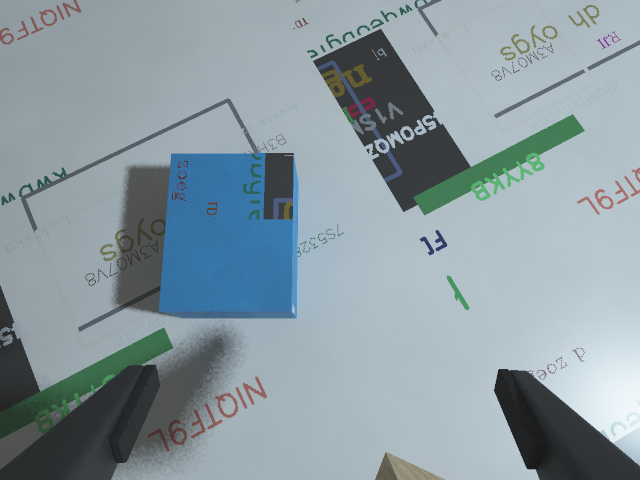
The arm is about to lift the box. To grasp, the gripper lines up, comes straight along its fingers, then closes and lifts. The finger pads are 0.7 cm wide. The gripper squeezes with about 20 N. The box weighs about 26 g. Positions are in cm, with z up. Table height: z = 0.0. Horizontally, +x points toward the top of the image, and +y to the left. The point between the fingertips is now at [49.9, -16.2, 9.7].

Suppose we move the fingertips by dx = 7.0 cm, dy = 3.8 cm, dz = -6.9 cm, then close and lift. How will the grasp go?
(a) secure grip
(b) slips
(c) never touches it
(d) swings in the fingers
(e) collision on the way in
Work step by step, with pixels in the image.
Open fingertips: [135, 191] and [328, 192]
Their height above the table: 2.8 cm
Way in: clear.
The fingers overlap it by 1.0 cm from their tips.
Width at the pads: 4.8 cm
Once gripped, the pads press on it head-on.
Weight: about 26 g
Center of mass: [236, 239]
The pads can hold that.
Answer: a

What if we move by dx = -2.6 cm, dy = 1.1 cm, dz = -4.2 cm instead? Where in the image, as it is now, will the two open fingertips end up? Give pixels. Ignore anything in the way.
[160, 458] and [418, 462]

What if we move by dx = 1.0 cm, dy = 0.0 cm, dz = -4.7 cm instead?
[208, 338] and [444, 341]
